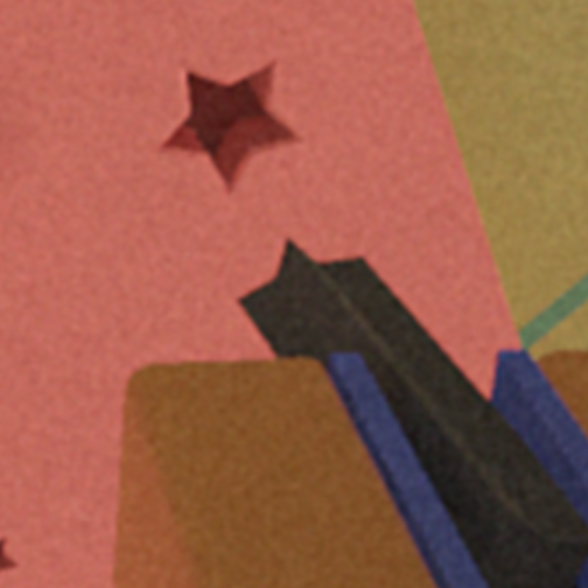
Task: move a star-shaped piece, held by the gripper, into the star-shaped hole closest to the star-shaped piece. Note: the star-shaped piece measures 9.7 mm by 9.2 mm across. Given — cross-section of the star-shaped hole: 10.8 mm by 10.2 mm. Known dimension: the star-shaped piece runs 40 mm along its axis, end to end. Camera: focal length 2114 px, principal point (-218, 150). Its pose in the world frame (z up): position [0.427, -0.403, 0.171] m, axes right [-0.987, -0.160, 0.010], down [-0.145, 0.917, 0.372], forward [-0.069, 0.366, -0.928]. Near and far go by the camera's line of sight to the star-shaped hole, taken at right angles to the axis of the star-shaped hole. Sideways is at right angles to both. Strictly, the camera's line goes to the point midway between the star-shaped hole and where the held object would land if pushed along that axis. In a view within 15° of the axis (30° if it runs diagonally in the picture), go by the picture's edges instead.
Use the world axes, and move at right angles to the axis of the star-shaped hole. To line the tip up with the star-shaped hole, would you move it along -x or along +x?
+x
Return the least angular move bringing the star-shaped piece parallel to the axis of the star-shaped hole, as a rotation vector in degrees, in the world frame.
[-3, 4, 0]
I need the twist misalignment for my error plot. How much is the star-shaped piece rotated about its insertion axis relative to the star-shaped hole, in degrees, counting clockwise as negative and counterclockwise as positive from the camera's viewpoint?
-21.4°
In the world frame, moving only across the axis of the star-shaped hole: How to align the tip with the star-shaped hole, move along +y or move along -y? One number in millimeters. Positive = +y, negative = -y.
-6.4
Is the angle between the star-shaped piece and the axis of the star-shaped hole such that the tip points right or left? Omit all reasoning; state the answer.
Left
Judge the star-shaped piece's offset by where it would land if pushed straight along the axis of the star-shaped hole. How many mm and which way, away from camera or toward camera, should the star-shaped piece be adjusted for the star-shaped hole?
7.2 mm toward the camera.
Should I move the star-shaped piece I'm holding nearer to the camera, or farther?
I should move it nearer.
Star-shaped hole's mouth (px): (228, 123)
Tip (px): (303, 294)
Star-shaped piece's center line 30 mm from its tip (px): (460, 498)
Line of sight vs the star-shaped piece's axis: 30.0 degrees
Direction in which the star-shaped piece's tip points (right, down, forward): [-0.08, -0.34, 0.94]
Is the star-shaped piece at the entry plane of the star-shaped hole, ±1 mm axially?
No
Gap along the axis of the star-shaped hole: 16.9 mm
